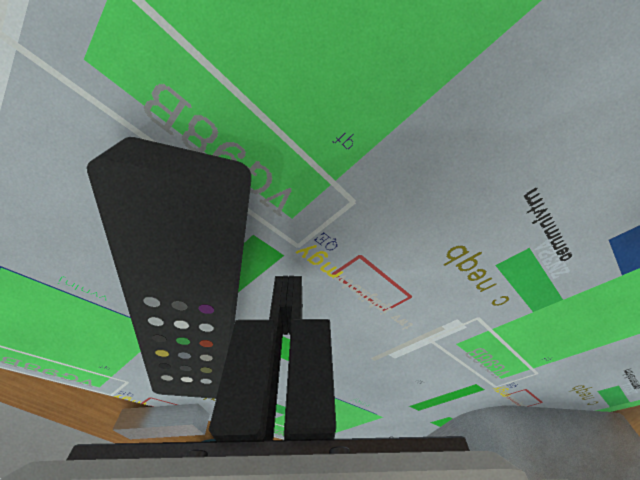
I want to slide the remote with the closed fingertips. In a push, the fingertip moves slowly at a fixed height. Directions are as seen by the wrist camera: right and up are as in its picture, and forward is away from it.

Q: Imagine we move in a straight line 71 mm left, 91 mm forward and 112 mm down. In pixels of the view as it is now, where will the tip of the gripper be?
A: (214, 408)

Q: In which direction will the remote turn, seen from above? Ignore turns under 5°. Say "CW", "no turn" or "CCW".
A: no turn

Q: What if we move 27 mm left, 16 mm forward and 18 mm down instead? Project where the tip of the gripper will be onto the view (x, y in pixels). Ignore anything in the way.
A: (242, 318)

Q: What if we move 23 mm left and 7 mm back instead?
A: (236, 293)

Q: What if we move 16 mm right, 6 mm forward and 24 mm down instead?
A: (324, 336)
